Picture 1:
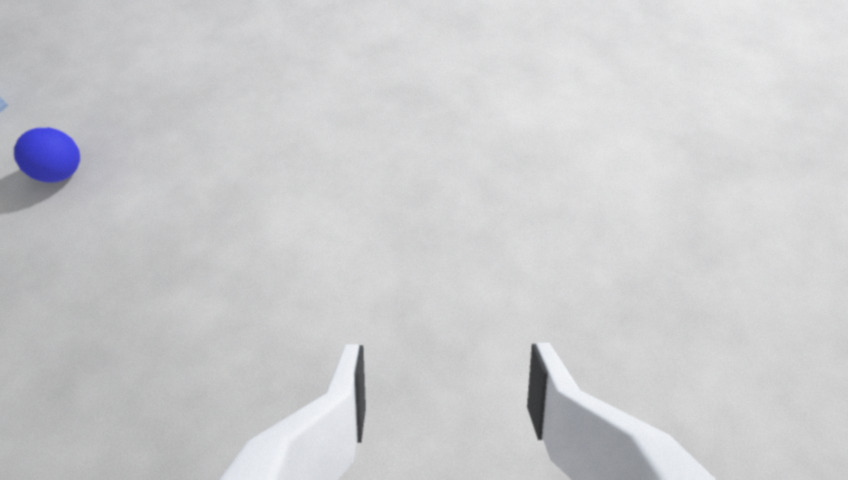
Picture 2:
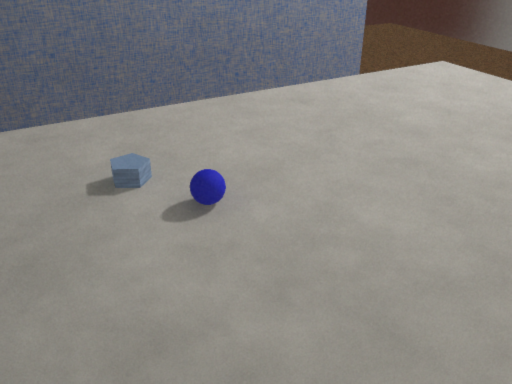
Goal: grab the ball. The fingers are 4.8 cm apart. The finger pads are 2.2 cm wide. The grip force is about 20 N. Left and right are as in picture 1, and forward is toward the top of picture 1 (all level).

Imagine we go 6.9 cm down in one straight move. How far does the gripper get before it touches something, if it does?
All the way
